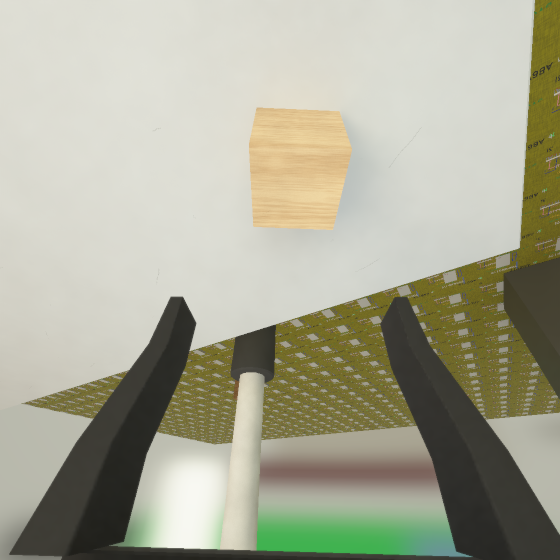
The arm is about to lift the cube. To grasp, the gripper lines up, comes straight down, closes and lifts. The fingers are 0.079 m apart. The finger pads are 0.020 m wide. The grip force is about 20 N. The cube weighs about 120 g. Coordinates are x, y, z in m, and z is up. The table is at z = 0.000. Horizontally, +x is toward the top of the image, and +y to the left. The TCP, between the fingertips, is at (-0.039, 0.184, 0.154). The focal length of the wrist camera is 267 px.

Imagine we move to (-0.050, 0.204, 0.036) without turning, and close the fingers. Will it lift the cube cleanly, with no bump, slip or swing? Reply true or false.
false

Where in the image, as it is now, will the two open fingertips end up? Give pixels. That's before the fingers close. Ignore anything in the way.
(205, 180) and (314, 179)
